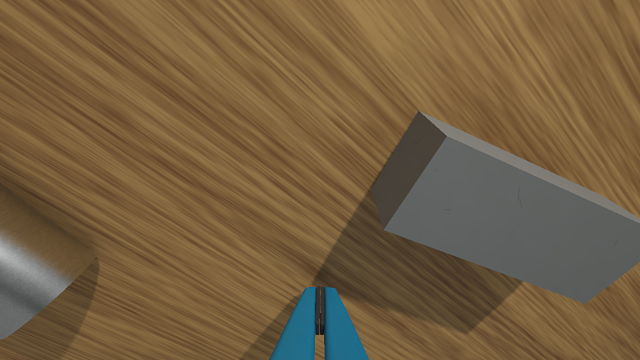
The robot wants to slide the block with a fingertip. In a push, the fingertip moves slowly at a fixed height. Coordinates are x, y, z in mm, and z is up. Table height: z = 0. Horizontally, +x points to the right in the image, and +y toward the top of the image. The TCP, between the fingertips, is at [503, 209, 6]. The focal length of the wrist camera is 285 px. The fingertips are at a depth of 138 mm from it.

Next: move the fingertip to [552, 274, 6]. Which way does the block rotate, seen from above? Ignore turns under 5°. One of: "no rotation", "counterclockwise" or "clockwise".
clockwise

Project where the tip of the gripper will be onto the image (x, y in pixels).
[452, 173]

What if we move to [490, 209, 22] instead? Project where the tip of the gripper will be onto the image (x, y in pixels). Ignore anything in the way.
[290, 322]

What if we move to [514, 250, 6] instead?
[347, 223]

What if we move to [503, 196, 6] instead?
[320, 309]
